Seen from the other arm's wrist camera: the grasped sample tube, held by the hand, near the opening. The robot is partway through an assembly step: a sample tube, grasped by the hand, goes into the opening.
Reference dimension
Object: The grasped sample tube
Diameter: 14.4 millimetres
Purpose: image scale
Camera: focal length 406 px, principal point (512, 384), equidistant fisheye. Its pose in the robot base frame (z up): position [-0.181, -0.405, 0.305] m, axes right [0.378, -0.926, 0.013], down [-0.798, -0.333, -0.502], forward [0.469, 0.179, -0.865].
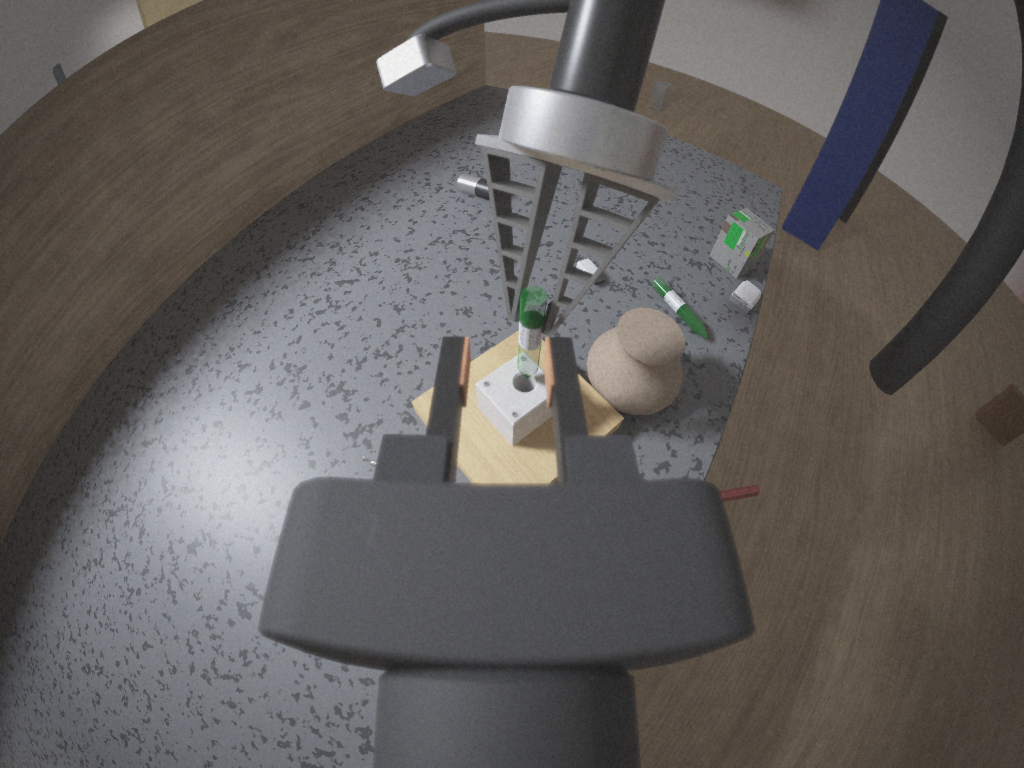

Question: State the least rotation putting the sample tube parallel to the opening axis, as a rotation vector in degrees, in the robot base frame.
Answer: [0, 0, 0]

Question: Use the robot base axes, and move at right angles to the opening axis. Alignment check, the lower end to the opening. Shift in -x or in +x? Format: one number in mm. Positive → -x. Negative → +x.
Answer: 3.9

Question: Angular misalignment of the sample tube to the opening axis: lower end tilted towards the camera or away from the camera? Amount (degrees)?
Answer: 0°

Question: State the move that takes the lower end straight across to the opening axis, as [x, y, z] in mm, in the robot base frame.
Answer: [-3.9, -0.2, 0.0]

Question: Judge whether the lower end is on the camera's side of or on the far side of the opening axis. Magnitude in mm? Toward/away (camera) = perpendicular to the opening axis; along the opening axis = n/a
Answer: 3.8 mm to the far side

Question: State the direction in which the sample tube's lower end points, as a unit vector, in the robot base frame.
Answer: [0.00, 0.00, -1.00]

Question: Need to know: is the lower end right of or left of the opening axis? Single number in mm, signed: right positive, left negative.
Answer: 0.9

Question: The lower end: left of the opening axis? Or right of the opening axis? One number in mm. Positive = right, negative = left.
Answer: 0.9
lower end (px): (527, 376)
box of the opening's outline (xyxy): [514, 372, 536, 391]
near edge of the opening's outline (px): (524, 391)
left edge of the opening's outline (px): (514, 381)
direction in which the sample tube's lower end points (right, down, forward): [-0.01, 0.50, 0.86]
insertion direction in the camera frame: [-0.01, 0.50, 0.86]
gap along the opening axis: 1.9 mm
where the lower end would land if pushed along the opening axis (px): (527, 377)
